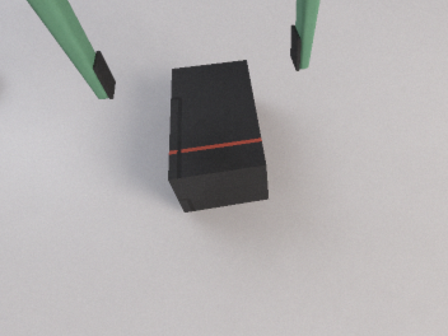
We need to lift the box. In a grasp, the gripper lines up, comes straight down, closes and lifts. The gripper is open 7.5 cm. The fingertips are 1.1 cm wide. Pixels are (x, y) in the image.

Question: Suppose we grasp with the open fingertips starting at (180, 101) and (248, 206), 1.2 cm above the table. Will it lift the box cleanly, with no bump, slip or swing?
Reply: No.
